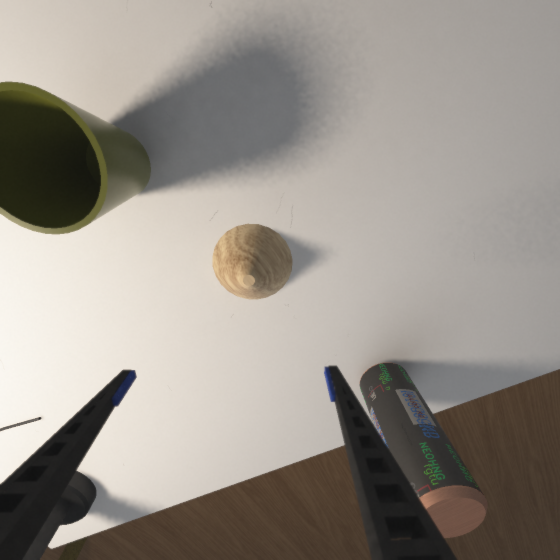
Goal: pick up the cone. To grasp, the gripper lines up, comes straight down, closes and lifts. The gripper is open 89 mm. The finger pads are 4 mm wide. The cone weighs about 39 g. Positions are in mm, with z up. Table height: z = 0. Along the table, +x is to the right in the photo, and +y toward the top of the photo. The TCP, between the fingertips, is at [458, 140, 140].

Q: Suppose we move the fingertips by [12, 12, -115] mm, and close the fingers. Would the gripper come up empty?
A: Yes.
